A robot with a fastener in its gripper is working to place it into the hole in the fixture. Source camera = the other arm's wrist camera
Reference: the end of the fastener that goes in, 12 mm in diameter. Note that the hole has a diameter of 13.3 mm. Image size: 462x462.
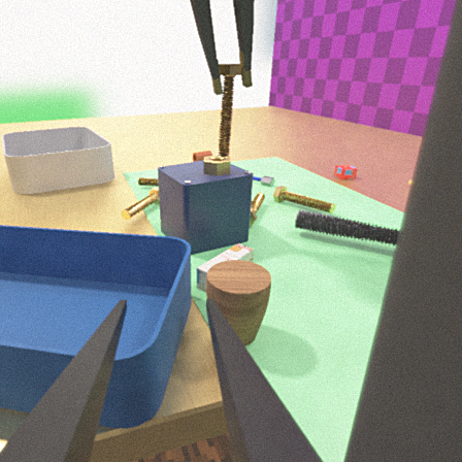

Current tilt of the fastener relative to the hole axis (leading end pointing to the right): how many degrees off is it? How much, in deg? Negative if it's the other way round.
-2
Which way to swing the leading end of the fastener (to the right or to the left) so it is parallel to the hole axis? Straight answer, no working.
Right
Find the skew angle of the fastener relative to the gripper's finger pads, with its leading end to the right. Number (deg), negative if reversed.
-14
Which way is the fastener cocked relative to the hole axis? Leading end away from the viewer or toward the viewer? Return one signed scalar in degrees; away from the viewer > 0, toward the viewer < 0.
-1
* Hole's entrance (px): x=217, y=158
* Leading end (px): x=223, y=156
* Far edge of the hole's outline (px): x=217, y=156
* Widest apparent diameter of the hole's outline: 14 px
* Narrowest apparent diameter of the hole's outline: 4 px
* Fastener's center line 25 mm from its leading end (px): x=225, y=127
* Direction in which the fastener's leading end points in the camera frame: [-0.01, 0.88, 0.48]
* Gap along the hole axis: 1.9 mm
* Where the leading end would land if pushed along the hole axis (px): x=223, y=158
